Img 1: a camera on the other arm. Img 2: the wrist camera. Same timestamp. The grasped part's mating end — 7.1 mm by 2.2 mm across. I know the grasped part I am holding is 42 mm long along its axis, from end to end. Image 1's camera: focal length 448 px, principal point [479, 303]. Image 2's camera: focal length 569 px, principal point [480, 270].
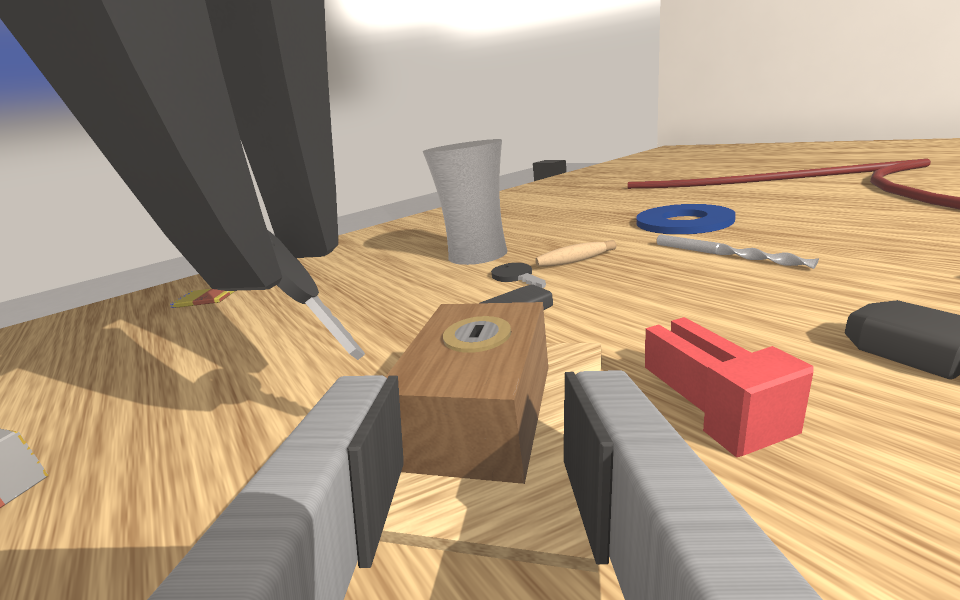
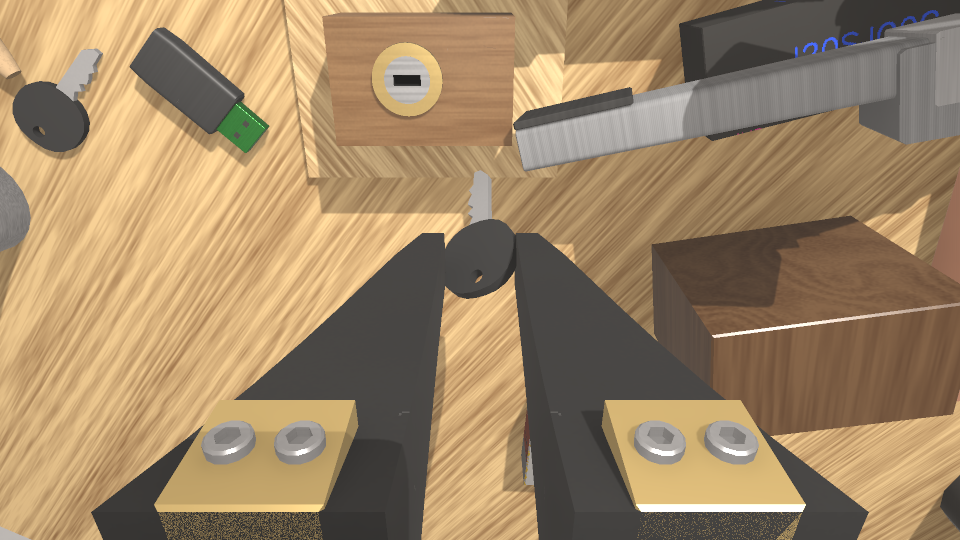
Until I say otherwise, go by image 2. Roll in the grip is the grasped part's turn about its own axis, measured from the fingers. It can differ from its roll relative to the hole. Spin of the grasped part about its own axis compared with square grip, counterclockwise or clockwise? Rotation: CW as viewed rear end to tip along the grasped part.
counterclockwise
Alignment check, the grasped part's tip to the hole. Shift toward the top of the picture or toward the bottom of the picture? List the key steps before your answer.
Tip at [479, 173], hole at [407, 80]
Gap along the axis ≈ 3.4 mm
Pushed straight in, it lands at [479, 170]
Its miss has a component of 89.6 px toward the bottom of the picture
Scale that way ≈ 3.42 px/mm
Offset = 89.6 / 3.42 = 26.2 mm
Answer: up
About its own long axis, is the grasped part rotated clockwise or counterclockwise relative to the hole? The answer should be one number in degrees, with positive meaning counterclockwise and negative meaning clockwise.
+30
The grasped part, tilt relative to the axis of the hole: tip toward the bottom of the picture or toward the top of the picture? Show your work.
Tip at [479, 173]
30 mm back along its center line: [478, 255]
If it were straight, that would be at [479, 208]
The difference has a component of 52.6 px toward the bottom of the picture
At about 3.53 px/mm, that's 52.6 / 3.53 = 14.9 mm
Its rear end leans asin(14.9 / 30) = 30° that way, so its tip points toward the top of the picture
Answer: up
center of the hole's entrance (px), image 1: [476, 331]
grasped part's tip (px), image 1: [361, 356]
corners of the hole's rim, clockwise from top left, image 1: [475, 325], [484, 325], [478, 337], [468, 337]
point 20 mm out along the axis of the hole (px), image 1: [466, 267]
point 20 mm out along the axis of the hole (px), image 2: [398, 92]
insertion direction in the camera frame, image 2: [0.00, -0.45, 0.89]
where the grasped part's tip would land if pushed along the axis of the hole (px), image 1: [364, 367]
